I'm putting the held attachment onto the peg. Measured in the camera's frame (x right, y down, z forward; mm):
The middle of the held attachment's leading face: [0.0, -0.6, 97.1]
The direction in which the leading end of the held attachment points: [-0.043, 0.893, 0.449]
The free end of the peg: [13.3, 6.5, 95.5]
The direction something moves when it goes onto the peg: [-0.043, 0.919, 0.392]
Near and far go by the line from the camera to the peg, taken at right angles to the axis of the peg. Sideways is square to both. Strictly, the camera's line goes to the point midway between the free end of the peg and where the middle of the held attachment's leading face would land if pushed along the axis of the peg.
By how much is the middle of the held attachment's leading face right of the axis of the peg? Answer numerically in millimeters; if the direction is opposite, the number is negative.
-14
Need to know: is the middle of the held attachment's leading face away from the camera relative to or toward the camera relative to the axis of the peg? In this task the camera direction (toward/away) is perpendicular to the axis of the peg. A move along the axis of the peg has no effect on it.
Away
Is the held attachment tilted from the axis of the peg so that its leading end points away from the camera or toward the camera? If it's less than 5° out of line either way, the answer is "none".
none
